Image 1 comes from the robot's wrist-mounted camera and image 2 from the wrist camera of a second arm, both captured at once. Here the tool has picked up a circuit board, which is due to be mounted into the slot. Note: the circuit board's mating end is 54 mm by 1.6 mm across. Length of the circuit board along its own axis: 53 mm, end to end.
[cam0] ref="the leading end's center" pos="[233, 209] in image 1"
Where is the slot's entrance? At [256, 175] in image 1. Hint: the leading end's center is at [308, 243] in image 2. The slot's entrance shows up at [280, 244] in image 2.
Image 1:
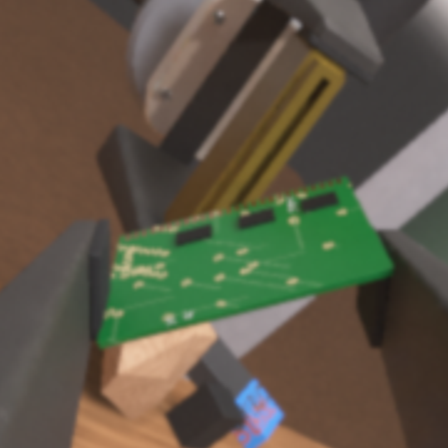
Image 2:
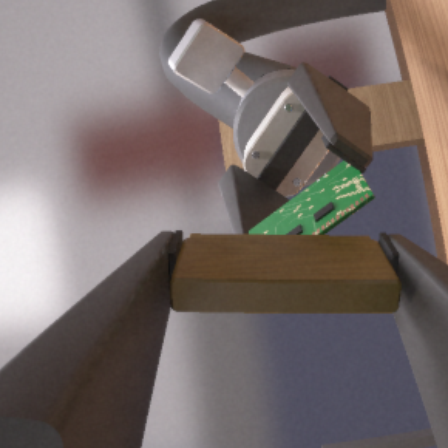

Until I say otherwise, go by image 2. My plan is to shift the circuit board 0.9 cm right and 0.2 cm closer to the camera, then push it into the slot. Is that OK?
No. That move goes the wrong way. Turn the circuit board 40° counterclockwise, as seen from its tail end. Shift the circuit board 0.9 cm left and 0.2 cm closer to the camera. Then guide it straight in.

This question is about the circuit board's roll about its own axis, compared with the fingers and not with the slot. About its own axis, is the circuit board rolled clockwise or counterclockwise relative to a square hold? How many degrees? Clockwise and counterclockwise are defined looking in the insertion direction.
Counterclockwise, 17°
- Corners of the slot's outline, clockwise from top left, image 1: [322, 76], [331, 82], [193, 270], [184, 265]
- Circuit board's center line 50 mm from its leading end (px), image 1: [244, 302]
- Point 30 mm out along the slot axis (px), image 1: [271, 219]
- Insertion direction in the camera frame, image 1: [0.02, -0.34, 0.94]
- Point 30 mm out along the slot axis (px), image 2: [276, 216]
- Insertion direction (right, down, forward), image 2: [-0.01, 0.35, -0.94]
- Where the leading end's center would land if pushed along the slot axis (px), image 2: [308, 245]
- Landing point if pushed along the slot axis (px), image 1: [232, 208]

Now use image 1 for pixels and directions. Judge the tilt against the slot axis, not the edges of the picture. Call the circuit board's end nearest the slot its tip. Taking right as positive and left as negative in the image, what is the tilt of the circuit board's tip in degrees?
2°

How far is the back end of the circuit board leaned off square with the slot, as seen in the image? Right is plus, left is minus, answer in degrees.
-2°
